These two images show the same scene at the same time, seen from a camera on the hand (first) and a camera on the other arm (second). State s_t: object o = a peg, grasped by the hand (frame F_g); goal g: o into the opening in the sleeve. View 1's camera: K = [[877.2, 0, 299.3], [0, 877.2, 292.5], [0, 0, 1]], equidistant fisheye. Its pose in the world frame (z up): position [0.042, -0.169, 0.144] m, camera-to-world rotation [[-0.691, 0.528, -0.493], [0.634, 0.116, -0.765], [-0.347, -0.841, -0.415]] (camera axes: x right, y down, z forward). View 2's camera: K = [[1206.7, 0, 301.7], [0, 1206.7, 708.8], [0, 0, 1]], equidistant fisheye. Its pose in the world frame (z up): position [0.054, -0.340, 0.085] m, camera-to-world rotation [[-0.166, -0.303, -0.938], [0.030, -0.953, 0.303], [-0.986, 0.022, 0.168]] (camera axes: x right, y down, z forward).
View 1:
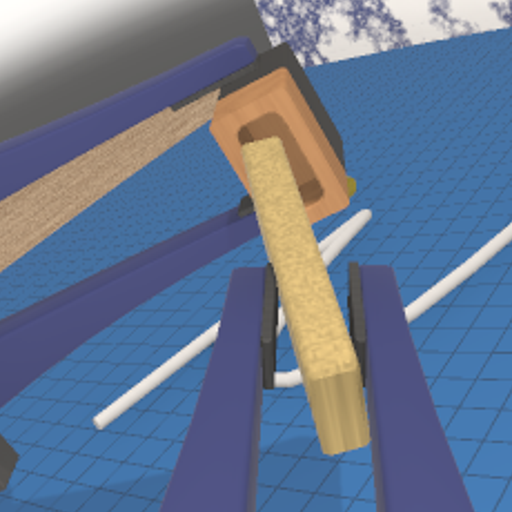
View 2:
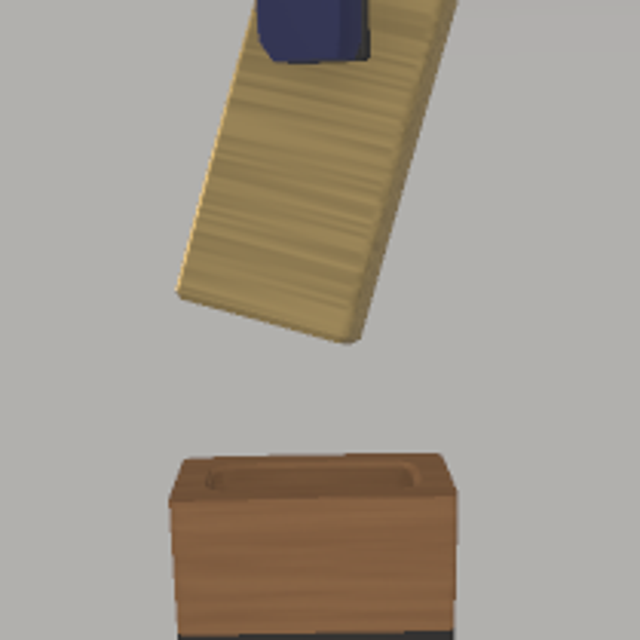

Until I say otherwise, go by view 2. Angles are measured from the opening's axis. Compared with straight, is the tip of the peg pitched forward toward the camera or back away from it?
The tip is pitched forward toward the camera.
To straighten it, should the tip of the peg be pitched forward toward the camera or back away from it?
The tip should be pitched back away from the camera.
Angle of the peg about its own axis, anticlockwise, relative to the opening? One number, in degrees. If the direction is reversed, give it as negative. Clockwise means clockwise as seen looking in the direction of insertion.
-18
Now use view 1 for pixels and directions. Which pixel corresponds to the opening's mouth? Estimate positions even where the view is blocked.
[280, 165]
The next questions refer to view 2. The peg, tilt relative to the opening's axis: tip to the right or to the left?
left
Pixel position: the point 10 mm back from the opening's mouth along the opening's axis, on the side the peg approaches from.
[310, 366]
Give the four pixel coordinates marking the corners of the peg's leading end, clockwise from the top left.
[179, 299], [200, 301], [352, 344], [337, 343]
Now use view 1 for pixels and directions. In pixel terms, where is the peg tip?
[268, 180]
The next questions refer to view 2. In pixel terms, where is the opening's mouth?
[313, 475]
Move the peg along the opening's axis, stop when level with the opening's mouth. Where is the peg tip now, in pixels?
[270, 475]
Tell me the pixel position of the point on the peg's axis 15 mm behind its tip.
[311, 156]
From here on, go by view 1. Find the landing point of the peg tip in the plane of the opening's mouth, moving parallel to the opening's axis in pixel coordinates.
[271, 147]
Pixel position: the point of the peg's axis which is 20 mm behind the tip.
[294, 262]
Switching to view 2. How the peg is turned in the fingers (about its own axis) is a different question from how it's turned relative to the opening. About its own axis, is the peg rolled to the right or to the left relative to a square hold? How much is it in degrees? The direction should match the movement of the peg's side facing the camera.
7° right
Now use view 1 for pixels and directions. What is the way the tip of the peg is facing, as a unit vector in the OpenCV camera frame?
[-0.20, -0.67, 0.71]
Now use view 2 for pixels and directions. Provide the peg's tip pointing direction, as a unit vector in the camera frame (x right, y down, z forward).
[-0.26, 0.90, 0.36]
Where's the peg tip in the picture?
[266, 321]
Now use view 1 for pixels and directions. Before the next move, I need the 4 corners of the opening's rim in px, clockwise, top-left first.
[232, 132], [276, 110], [327, 198], [284, 218]
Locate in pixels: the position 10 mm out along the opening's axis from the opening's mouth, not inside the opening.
[279, 189]
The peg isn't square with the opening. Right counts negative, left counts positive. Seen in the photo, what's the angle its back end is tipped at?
-13°
